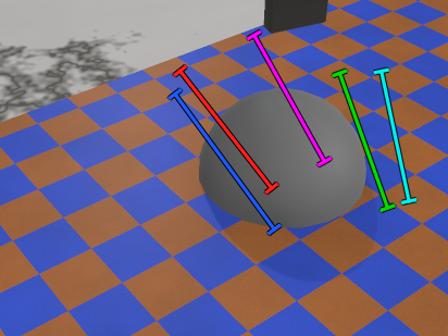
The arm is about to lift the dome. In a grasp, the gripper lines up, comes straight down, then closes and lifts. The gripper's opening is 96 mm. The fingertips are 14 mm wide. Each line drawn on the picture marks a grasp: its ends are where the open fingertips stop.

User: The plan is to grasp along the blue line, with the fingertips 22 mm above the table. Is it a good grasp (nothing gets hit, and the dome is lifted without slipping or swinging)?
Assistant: No
